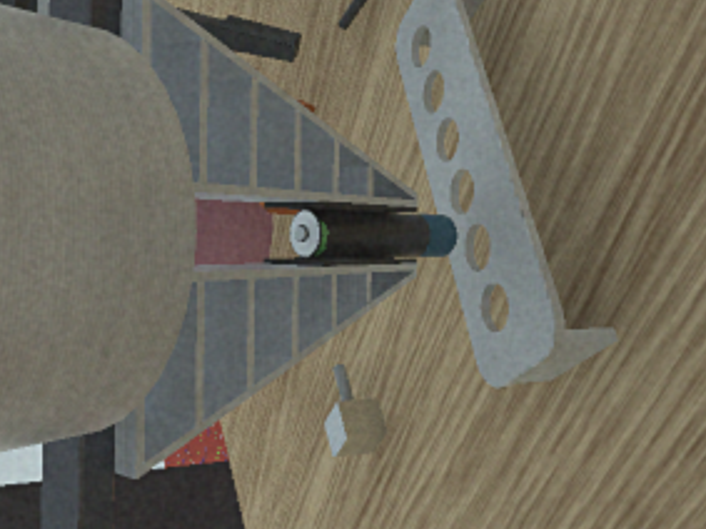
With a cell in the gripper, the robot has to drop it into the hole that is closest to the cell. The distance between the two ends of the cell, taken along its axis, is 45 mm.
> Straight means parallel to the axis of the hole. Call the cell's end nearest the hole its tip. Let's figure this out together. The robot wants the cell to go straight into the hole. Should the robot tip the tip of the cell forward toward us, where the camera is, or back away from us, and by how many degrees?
Forward toward us, 20 degrees.

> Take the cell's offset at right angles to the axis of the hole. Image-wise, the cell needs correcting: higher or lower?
Lower

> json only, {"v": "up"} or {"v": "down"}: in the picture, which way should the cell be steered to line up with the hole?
{"v": "down"}
